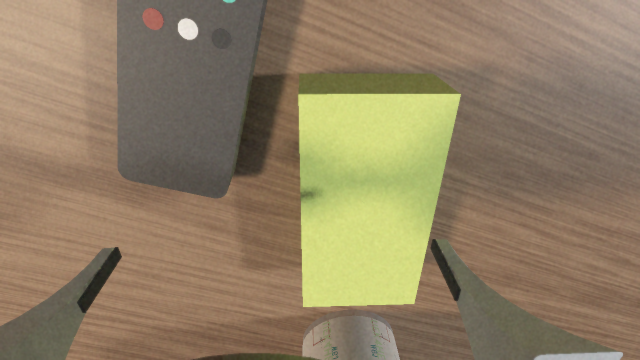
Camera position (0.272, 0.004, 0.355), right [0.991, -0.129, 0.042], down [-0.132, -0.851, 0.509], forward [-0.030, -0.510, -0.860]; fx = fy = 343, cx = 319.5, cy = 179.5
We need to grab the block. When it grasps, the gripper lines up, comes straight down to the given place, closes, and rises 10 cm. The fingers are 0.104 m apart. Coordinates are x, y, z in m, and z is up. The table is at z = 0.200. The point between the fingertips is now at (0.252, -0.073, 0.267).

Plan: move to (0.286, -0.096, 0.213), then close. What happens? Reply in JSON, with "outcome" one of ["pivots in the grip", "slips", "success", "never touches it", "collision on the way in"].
{"outcome": "success"}

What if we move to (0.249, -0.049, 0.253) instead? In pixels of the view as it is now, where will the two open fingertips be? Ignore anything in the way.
(100, 169) and (413, 164)

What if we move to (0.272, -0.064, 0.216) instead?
(210, 151) and (441, 147)

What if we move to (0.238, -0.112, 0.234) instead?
(160, 269) and (378, 263)

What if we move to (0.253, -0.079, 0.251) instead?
(149, 233) and (418, 227)
